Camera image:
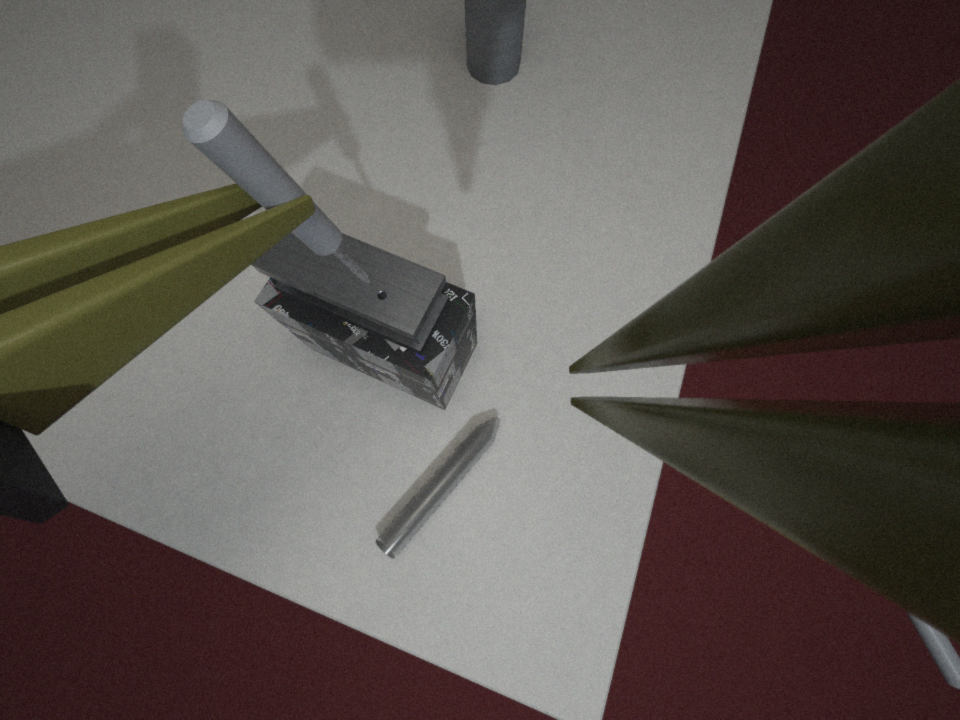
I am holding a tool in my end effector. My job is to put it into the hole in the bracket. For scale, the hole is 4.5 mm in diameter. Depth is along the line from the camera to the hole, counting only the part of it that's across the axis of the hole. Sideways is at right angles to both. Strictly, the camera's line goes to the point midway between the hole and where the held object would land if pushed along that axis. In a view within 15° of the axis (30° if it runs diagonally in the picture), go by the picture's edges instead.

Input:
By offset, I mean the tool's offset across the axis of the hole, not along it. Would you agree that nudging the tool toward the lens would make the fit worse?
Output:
Yes
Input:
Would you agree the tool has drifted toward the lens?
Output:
Yes
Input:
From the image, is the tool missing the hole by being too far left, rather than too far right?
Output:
Yes
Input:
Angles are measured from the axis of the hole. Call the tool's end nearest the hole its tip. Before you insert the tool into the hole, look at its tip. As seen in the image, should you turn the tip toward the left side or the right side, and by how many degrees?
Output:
The left side, 10.0 degrees
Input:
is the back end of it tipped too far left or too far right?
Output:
left
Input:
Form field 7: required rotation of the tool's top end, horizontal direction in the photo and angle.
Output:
Right, 10.0°
